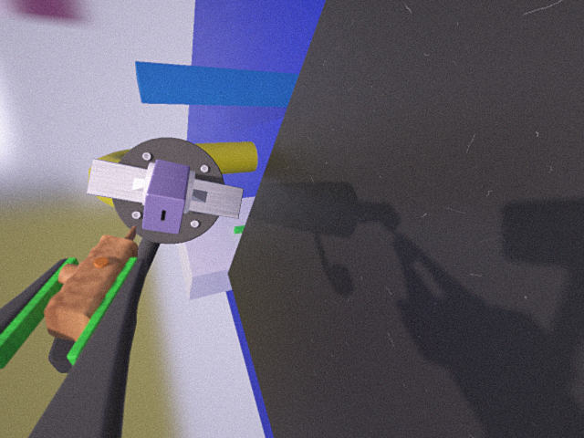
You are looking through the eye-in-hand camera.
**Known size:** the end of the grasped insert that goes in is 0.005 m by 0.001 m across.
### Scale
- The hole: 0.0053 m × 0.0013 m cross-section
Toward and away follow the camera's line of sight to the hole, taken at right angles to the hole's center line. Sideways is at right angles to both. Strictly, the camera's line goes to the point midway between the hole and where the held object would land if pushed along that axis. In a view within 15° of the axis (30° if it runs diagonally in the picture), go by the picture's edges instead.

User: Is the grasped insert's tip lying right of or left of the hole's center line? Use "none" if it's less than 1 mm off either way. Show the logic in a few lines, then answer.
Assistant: Tip at [134, 231], hole at [163, 215]
Gap along the axis ≈ 9.6 mm
Pushed straight in, it lands at [139, 213]
Its miss has a component of 23.3 px left
Scale that way ≈ 2.94 px/mm
Offset = 23.3 / 2.94 = 7.9 mm
=> left
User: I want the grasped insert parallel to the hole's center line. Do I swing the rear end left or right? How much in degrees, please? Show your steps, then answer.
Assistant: Tip at [134, 231]
30 mm back along its center line: [87, 299]
If it were straight, that would be at [111, 306]
The difference has a component of 25.8 px left
At about 4.25 px/mm, that's 25.8 / 4.25 = 6.1 mm
Its rear end leans asin(6.1 / 30) = 12° that way, so its tip points right
=> right, 12°
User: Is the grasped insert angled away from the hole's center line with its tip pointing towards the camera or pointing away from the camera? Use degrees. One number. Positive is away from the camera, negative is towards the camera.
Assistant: 3
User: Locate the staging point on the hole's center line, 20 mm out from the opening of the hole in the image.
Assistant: [154, 255]
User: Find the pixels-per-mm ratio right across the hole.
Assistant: 2.9
